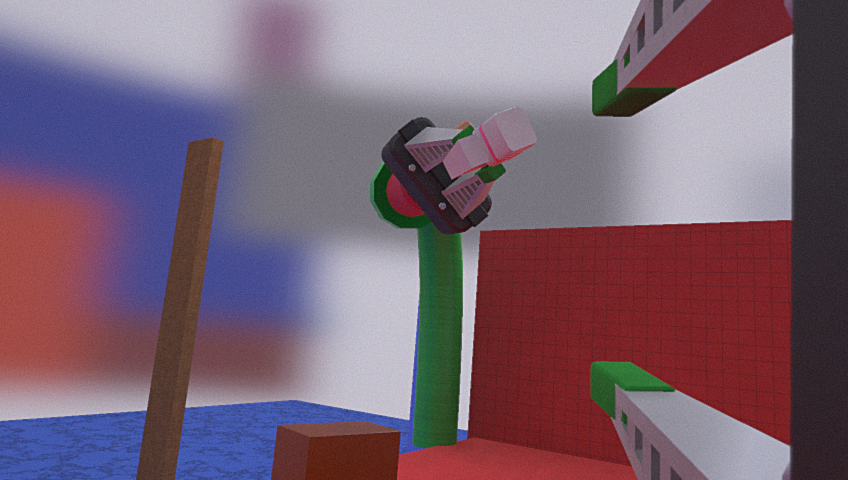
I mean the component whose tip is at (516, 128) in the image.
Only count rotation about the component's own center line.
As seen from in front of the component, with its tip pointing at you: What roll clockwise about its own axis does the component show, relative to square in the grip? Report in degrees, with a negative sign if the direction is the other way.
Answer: 16
